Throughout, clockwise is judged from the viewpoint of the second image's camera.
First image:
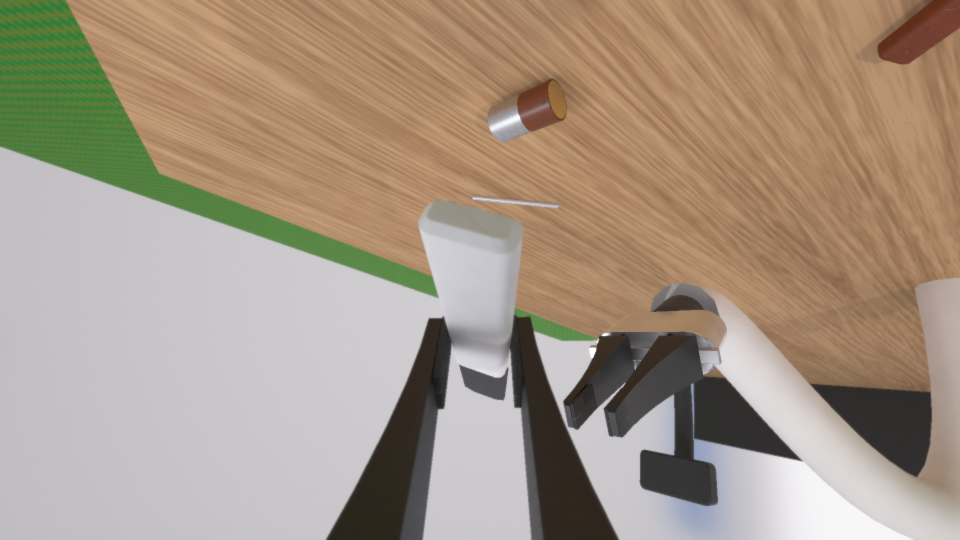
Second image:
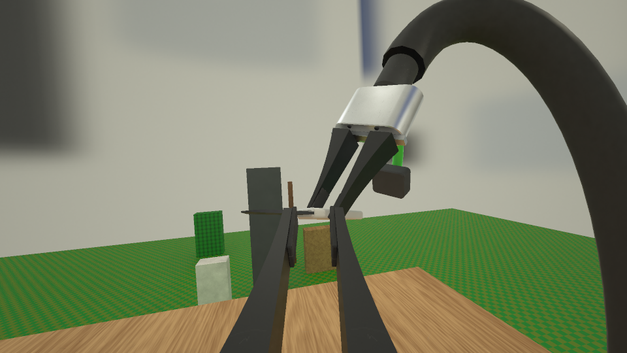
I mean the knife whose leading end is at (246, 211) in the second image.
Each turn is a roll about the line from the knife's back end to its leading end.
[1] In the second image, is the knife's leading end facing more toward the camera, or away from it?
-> Toward
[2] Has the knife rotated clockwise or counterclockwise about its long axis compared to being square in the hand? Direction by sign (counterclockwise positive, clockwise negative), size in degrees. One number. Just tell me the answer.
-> 20
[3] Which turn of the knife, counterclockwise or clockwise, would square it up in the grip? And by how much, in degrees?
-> 20° clockwise
